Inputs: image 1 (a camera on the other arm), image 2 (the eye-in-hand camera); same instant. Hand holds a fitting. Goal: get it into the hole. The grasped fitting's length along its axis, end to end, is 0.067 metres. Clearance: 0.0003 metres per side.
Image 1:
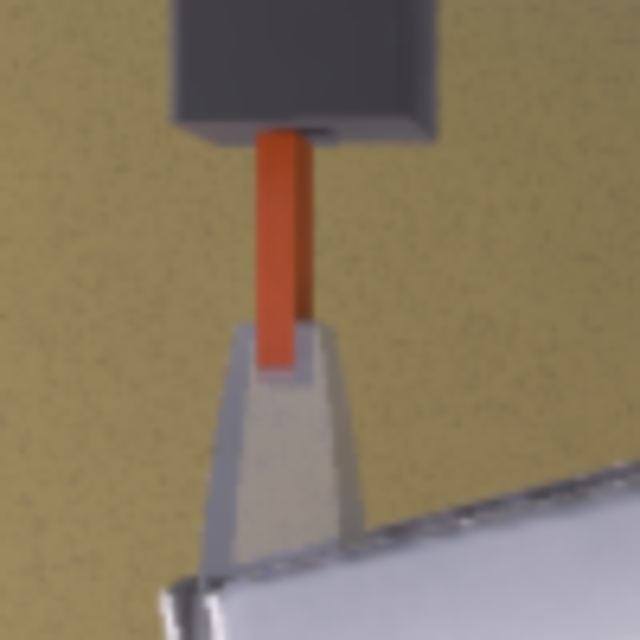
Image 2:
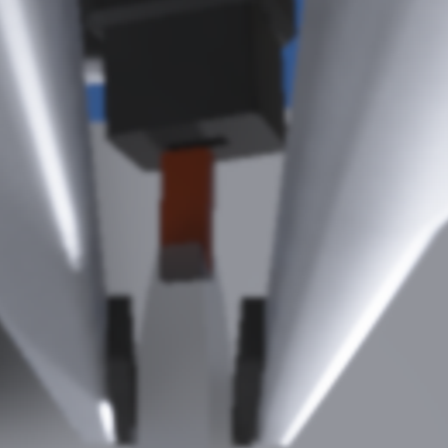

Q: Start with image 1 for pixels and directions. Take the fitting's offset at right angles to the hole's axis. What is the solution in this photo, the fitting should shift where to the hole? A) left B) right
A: B
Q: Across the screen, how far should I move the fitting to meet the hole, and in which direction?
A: 1.1 mm to the right
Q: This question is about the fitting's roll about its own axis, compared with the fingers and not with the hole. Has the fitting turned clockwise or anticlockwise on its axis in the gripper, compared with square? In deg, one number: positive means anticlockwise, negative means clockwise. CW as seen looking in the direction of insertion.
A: 22
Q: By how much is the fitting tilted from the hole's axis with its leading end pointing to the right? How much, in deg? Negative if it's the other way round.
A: 0
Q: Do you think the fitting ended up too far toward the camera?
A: Yes
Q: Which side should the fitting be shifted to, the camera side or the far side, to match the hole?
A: The far side, 1.3 mm.
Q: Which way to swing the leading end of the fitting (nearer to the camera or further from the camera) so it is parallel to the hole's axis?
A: Nearer
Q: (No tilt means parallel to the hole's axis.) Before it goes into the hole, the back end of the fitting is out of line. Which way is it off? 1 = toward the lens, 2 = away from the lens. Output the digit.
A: 1
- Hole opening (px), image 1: [308, 133]
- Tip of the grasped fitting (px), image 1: [285, 137]
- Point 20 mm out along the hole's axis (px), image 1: [308, 523]
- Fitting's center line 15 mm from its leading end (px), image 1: [285, 430]
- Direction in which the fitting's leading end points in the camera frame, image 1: [0.00, -0.99, 0.14]
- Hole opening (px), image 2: [198, 144]
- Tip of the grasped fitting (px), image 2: [187, 152]
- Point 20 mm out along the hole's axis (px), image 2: [207, 346]
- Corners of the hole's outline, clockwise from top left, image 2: [166, 145], [222, 136], [229, 144], [174, 152]
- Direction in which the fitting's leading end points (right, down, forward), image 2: [0.01, -1.00, 0.07]
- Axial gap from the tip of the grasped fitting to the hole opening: 0.3 mm
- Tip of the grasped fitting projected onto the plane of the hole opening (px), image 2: [187, 149]
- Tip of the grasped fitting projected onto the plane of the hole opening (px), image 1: [285, 131]
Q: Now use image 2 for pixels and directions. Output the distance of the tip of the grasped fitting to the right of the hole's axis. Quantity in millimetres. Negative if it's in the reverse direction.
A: -1.1
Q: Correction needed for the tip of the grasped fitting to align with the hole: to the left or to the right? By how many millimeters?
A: Right, 1.1 mm
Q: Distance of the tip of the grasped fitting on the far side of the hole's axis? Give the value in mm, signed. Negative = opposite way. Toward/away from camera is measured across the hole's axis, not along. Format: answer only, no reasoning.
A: 1.3
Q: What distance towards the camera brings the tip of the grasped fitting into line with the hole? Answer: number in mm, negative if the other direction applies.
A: 1.3
